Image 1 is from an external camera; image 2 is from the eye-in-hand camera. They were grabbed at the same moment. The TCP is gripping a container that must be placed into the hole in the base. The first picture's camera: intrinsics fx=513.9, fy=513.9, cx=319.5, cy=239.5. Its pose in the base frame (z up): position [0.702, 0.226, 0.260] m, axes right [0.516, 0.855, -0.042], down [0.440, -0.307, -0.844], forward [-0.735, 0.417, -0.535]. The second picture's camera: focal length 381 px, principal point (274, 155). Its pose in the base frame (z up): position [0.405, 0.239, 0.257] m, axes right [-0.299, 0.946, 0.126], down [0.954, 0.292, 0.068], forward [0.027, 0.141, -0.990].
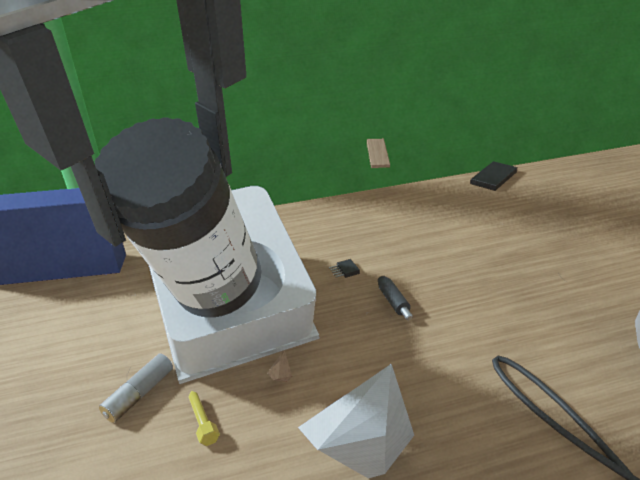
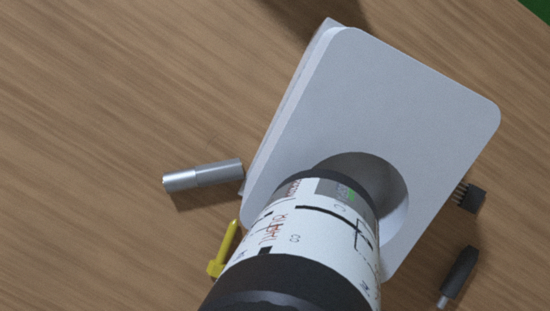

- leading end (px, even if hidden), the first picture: (217, 277)
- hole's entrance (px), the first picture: (238, 274)
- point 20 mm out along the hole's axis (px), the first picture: (236, 255)
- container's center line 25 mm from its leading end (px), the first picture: (206, 258)
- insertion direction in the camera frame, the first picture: [-0.07, 0.67, 0.74]
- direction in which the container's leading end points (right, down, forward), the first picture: [0.10, 0.54, 0.84]
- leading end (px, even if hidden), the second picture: (321, 219)
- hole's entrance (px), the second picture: (350, 206)
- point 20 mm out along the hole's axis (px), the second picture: (358, 224)
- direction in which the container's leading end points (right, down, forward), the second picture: [0.24, -0.29, 0.92]
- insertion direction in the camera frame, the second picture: [0.00, -0.32, 0.95]
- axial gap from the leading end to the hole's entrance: 13.4 mm
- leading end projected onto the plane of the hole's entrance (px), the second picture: (319, 207)
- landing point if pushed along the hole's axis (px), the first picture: (219, 290)
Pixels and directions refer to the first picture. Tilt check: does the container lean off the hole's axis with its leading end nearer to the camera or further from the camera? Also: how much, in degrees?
further, 8°
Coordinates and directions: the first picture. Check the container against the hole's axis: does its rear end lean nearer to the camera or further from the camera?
nearer
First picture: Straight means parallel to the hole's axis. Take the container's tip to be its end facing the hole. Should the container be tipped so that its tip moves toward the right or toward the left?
Its tip should move toward the left.
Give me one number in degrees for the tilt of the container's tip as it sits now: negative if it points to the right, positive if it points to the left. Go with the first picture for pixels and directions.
-12°
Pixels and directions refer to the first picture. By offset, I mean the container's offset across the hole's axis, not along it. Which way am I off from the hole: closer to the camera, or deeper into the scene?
Closer to the camera.
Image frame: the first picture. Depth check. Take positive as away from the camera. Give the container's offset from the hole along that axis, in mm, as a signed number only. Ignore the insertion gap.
-11.7
